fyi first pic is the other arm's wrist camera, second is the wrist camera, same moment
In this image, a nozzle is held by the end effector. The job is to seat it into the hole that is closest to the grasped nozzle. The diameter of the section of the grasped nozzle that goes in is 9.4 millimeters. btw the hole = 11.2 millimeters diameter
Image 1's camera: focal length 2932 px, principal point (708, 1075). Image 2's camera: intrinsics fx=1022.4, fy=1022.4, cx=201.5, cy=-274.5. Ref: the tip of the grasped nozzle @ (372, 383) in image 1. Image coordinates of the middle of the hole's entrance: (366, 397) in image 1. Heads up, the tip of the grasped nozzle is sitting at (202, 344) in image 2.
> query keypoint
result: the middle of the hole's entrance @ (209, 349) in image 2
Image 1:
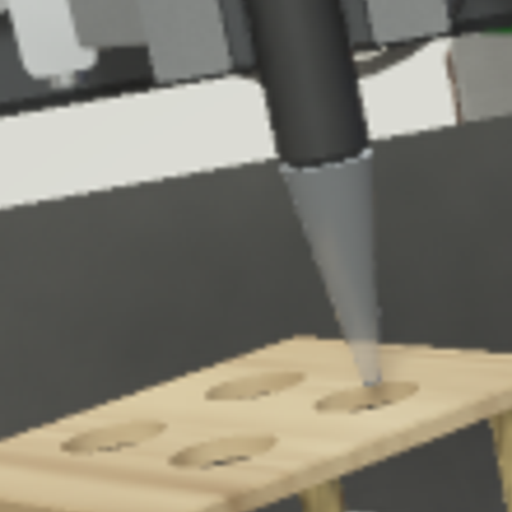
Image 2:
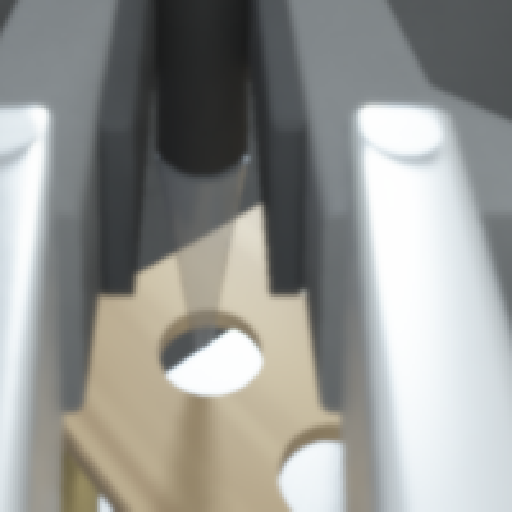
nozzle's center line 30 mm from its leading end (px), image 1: (310, 85)
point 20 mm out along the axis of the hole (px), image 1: (326, 202)
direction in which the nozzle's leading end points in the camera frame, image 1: [0.15, 0.88, 0.46]
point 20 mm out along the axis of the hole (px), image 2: (209, 185)
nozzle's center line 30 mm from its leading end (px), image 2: (202, 90)
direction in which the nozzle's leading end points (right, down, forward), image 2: [0.00, 0.98, 0.20]
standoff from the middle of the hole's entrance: 1.2 mm
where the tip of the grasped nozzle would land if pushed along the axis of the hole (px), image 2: (202, 354)
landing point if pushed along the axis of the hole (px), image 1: (374, 394)
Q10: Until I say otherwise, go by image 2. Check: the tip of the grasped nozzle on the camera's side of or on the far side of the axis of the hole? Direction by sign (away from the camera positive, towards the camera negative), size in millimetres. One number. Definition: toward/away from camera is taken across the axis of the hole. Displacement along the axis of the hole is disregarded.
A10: -0.6
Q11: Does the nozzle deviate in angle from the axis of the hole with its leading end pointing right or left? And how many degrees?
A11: left, 0.1°
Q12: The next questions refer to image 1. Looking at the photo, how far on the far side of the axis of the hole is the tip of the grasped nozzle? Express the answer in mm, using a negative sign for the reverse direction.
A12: +0.6
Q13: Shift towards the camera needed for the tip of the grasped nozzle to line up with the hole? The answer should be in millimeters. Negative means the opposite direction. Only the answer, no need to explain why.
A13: +0.6
